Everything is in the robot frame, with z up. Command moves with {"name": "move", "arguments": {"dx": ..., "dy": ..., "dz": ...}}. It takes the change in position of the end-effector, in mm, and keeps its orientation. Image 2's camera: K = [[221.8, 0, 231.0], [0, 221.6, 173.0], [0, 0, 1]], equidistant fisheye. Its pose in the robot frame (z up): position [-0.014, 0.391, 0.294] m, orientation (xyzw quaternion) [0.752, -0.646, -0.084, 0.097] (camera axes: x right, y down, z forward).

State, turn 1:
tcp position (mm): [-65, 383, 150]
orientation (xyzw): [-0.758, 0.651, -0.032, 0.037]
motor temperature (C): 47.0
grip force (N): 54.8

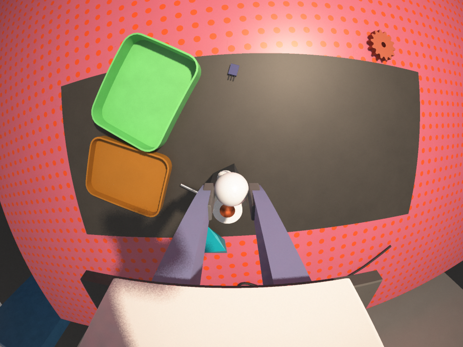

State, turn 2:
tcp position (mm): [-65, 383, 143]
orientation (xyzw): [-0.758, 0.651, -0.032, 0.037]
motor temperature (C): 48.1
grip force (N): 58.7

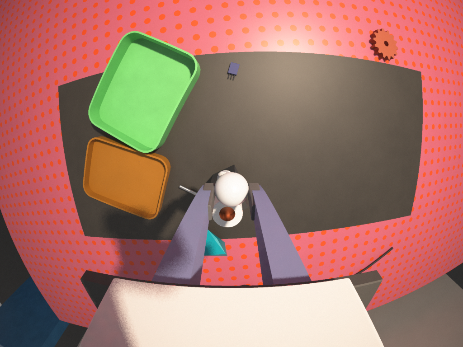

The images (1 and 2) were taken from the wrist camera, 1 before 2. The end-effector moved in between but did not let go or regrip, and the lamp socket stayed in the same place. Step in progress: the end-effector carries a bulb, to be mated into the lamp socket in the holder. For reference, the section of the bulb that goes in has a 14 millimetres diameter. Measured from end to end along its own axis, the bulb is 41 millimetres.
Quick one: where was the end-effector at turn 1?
[-65, 383, 150]

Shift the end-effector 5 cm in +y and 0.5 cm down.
{"name": "move", "arguments": {"dx": 0, "dy": 50, "dz": -5}}

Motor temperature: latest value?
48.1 C
